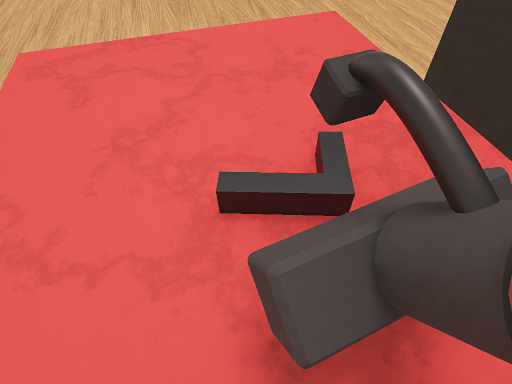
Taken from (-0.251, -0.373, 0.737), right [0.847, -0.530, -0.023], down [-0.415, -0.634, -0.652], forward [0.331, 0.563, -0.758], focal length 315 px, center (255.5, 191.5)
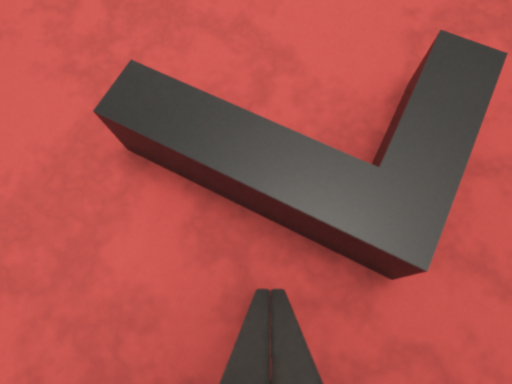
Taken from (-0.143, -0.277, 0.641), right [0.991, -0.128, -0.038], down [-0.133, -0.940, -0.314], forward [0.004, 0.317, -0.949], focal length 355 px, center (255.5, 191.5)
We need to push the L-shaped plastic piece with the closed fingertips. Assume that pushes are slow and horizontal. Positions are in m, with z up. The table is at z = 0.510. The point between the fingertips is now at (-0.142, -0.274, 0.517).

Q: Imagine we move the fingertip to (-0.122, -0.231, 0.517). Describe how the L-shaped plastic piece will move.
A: It slides along with almost no turn.

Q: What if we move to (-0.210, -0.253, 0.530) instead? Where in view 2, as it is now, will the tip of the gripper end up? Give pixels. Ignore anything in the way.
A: (48, 259)
